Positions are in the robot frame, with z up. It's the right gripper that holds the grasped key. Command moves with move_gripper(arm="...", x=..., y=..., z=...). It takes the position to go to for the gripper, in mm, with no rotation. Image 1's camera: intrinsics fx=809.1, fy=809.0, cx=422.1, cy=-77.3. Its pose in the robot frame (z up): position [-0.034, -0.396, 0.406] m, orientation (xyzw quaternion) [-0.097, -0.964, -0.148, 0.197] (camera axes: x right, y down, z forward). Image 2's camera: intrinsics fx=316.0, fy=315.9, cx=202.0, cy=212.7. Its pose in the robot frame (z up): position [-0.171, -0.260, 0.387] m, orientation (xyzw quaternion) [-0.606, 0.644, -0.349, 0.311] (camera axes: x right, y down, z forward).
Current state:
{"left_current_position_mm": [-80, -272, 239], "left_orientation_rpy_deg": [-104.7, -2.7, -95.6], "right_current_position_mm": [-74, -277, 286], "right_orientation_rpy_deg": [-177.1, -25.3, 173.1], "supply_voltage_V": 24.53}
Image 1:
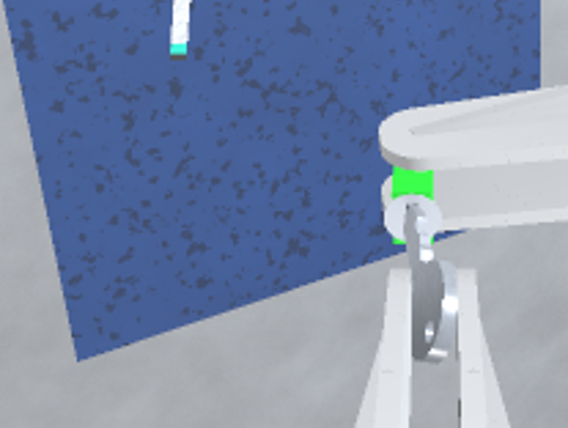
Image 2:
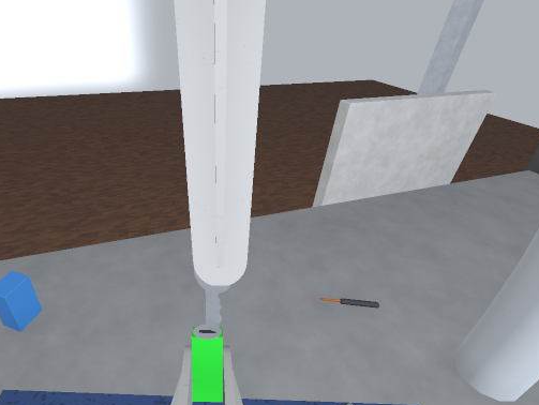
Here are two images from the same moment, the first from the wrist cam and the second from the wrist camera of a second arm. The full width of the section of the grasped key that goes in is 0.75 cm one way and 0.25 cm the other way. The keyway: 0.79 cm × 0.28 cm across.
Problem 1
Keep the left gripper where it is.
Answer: move_gripper(arm="left", x=-80, y=-272, z=239)

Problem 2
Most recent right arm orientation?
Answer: [-177.1, -25.3, 173.1]
